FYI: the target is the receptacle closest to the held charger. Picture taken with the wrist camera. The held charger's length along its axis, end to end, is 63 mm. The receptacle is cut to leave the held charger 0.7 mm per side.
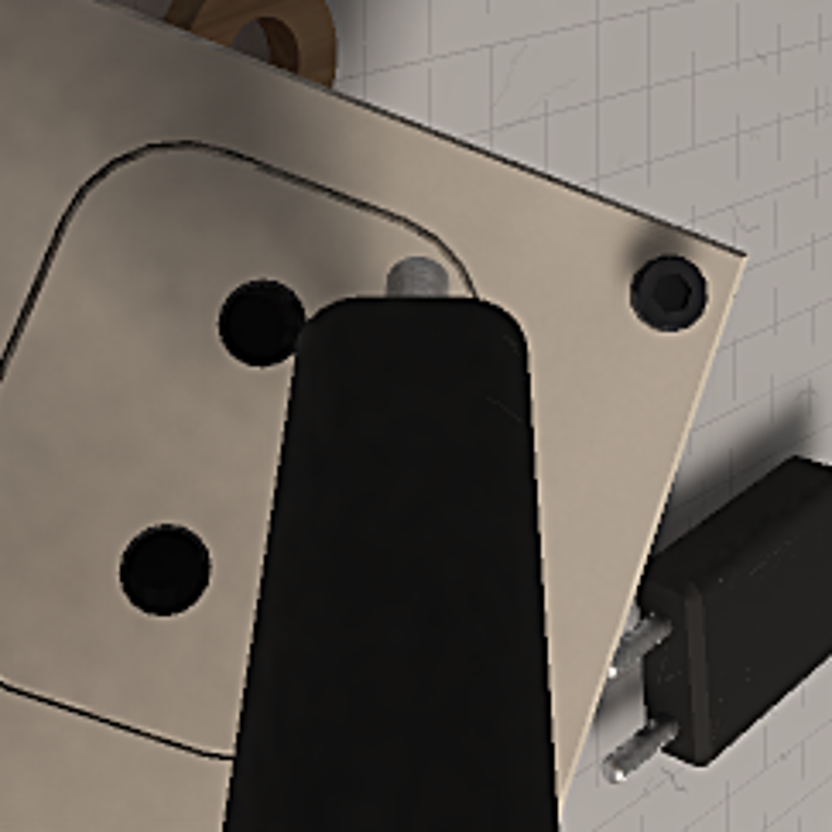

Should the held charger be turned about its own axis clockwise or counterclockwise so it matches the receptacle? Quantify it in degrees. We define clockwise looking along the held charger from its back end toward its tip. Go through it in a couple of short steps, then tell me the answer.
Across its tip, its midline runs from (387, 404) to (447, 404)
Matched to the receptacle, that would run from (389, 394) to (445, 414)
So it's rolled about 23° counterclockwise
Answer: 23° clockwise
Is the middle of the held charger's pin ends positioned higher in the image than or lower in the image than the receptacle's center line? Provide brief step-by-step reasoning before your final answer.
Tip at (417, 404), receptacle at (214, 444)
Gap along the axis ≈ 13.0 mm
Pushed straight in, it lands at (393, 402)
Its miss has a component of 41.4 px up in the image
Scale that way ≈ 13.61 px/mm
Offset = 41.4 / 13.61 = 3.0 mm
Answer: higher
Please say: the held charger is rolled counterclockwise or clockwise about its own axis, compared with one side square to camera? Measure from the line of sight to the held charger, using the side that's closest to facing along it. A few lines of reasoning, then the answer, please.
Across its tip, its midline runs from (387, 404) to (447, 404)
Square to the camera, that would run from (387, 403) to (447, 404)
So it's rolled about 2° counterclockwise
Answer: counterclockwise
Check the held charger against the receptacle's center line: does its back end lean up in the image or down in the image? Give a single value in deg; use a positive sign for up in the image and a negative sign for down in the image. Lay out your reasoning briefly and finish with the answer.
Tip at (417, 404)
30 mm back along its center line: (407, 686)
If it were straight, that would be at (494, 409)
The difference has a component of 282.8 px down in the image
At about 18.64 px/mm, that's 282.8 / 18.64 = 15.2 mm
Its back end leans asin(15.2 / 30) = 30° that way, so its tip points up in the image
Answer: -30
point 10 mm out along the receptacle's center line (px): (221, 448)
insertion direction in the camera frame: [-0.23, 0.16, 0.96]
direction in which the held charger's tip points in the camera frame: [-0.06, -0.36, 0.93]
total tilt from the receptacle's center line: 32°
